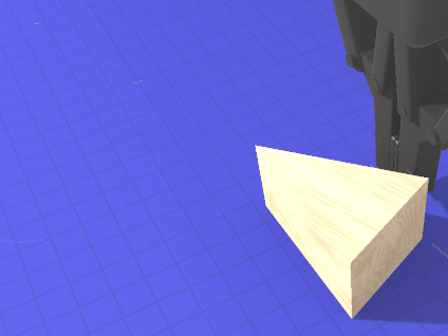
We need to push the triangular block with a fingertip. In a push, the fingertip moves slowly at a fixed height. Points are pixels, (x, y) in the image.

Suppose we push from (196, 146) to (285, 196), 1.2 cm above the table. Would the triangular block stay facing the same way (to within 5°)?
Yes
